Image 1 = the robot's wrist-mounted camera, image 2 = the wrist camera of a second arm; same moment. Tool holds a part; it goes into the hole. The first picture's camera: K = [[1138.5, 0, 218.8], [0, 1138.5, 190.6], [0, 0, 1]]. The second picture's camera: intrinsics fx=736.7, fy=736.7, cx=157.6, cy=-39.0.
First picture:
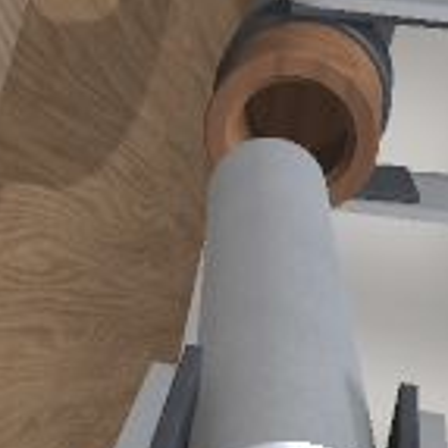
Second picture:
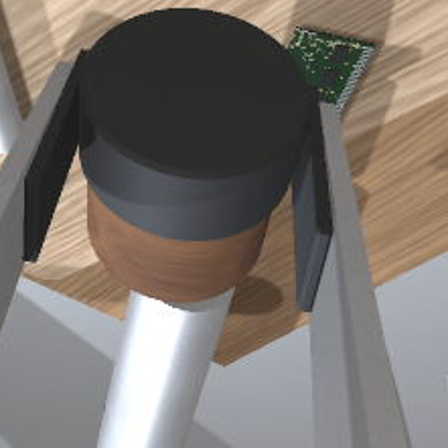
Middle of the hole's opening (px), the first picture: (290, 137)
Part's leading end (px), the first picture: (267, 193)
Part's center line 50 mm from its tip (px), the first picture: (275, 347)
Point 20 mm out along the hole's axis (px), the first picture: (277, 185)
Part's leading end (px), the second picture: (187, 265)
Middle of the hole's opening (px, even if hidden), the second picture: (175, 218)
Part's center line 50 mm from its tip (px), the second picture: (147, 415)
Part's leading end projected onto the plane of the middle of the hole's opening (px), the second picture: (196, 214)
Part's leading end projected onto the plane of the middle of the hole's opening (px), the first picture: (278, 154)

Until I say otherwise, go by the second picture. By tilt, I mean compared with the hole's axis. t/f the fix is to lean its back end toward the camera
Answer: false

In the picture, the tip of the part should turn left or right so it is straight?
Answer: left

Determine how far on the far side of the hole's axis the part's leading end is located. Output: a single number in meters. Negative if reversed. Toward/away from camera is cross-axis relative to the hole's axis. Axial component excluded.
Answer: 0.002

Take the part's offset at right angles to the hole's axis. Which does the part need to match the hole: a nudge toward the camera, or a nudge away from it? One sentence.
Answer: It needs a nudge toward the camera.
